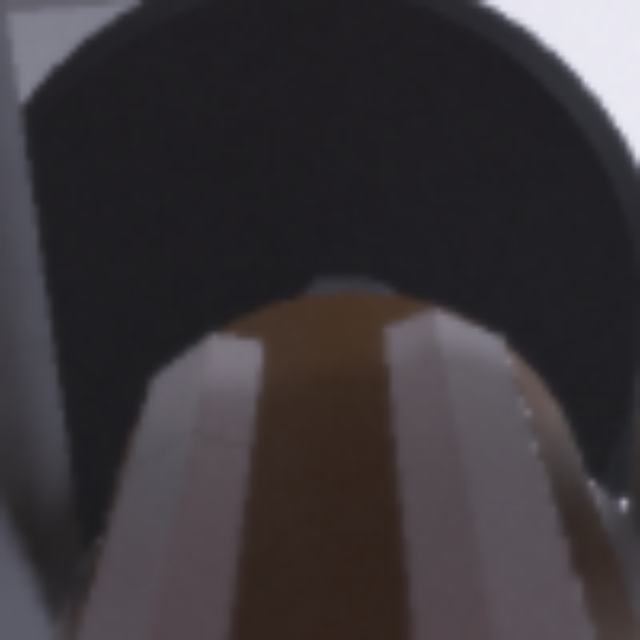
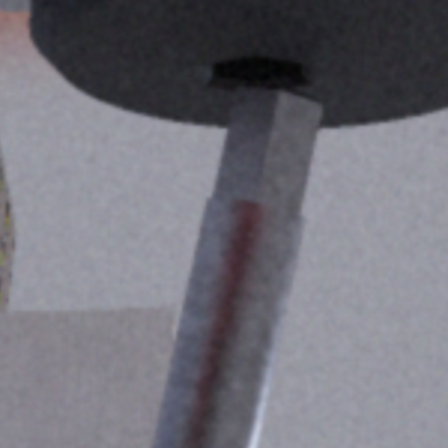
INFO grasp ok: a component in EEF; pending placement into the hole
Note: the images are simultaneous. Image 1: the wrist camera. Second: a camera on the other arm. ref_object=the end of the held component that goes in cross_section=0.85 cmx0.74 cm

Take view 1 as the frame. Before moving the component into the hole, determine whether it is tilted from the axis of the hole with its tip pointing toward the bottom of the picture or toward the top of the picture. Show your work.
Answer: Tip at (347, 338)
50 mm back along its center line: (354, 615)
If it were straight, that would be at (257, 334)
The difference has a component of 282.4 px toward the bottom of the picture
At about 25.19 px/mm, that's 282.4 / 25.19 = 11.2 mm
Its back end leans asin(11.2 / 50) = 13° that way, so its tip points toward the top of the picture
=> Up

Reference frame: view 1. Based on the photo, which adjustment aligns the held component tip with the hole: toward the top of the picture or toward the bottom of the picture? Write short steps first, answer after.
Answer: Tip at (347, 338), hole at (349, 373)
Gap along the axis ≈ 1.8 mm
Pushed straight in, it lands at (349, 338)
Its miss has a component of 34.3 px toward the top of the picture
Scale that way ≈ 16.57 px/mm
Offset = 34.3 / 16.57 = 2.1 mm
=> Down

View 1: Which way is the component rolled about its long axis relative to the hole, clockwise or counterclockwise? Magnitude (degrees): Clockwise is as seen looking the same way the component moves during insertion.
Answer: Clockwise, 2°

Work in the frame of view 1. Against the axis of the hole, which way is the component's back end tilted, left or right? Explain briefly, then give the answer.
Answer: Tip at (347, 338)
50 mm back along its center line: (354, 615)
If it were straight, that would be at (257, 334)
The difference has a component of 93.4 px right
At about 25.16 px/mm, that's 93.4 / 25.16 = 3.7 mm
Its back end leans asin(3.7 / 50) = 4° that way, so its tip points left
=> Right

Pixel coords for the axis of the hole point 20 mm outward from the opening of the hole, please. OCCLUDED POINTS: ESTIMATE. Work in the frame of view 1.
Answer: (323, 377)

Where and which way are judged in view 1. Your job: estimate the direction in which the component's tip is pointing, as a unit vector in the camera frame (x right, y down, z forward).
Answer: [0.00, -0.36, 0.93]

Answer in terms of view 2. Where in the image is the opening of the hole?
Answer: (256, 76)

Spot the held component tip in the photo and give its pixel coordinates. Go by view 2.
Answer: (281, 95)

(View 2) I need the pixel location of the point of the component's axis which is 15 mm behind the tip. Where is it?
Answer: (243, 267)

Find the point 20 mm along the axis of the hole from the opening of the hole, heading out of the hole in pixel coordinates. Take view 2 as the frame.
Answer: (259, 308)

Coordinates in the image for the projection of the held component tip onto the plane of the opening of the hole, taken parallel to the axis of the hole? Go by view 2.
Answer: (280, 75)

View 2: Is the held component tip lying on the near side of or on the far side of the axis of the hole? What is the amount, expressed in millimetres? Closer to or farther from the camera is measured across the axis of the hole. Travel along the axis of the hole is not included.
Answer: Near side, 0.1 mm
